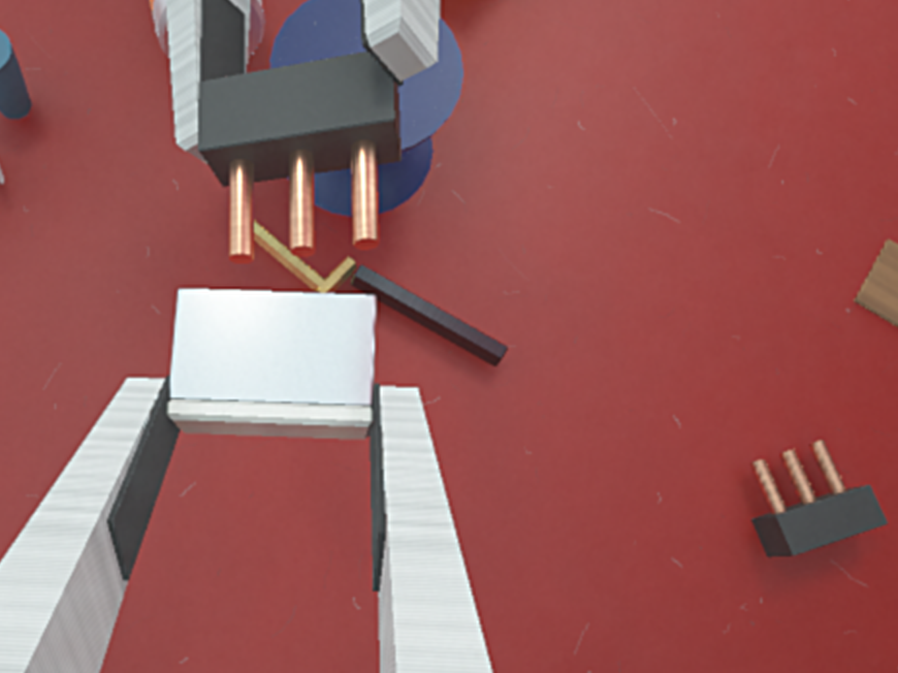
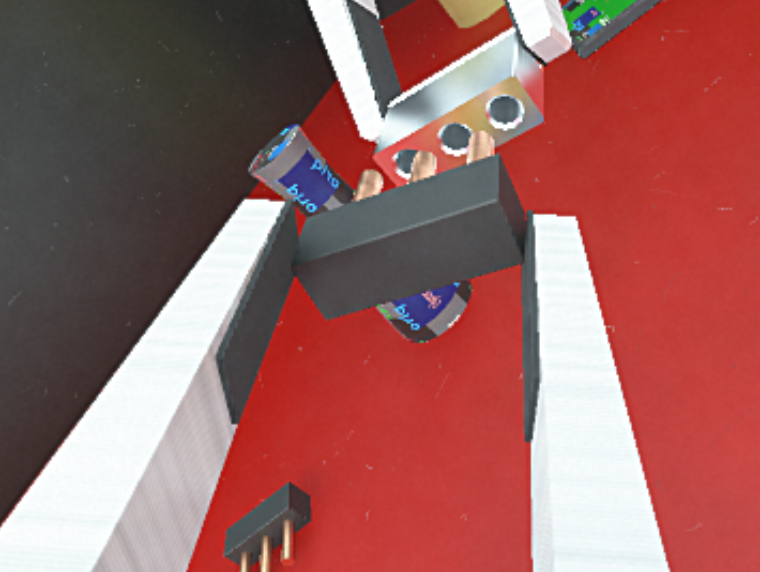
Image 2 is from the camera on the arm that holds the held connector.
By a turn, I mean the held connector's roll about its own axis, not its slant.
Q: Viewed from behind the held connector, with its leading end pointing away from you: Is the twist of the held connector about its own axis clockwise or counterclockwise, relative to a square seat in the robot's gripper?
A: Counterclockwise
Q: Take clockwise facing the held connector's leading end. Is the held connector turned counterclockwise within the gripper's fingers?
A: No
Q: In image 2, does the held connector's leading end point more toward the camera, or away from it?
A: Away
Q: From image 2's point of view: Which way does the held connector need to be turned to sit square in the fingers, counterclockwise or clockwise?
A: Clockwise
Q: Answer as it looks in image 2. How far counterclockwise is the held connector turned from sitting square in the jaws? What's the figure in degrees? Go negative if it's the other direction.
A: 24
